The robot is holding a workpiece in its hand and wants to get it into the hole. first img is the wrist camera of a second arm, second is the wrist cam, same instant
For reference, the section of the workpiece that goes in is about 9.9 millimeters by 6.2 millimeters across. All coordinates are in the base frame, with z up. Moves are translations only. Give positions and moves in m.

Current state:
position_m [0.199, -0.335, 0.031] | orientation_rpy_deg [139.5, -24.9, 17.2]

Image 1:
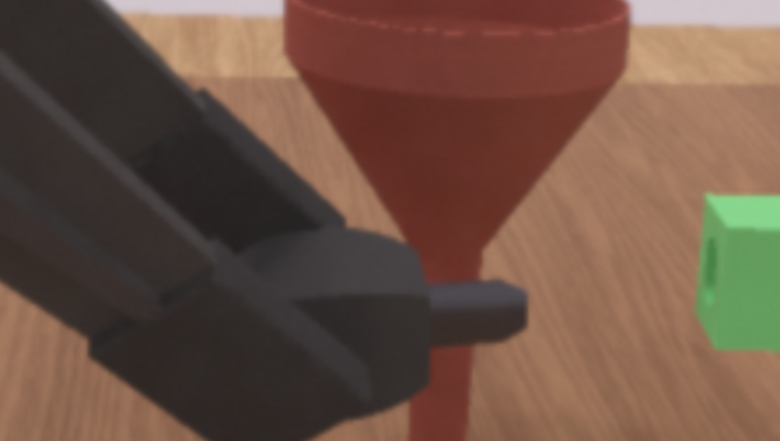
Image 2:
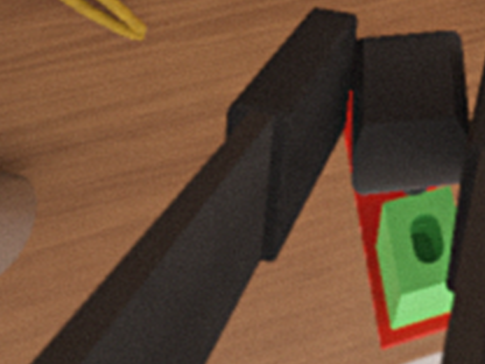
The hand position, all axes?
[0.199, -0.335, 0.031]
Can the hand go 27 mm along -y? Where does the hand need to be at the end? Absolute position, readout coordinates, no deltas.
[0.199, -0.362, 0.031]
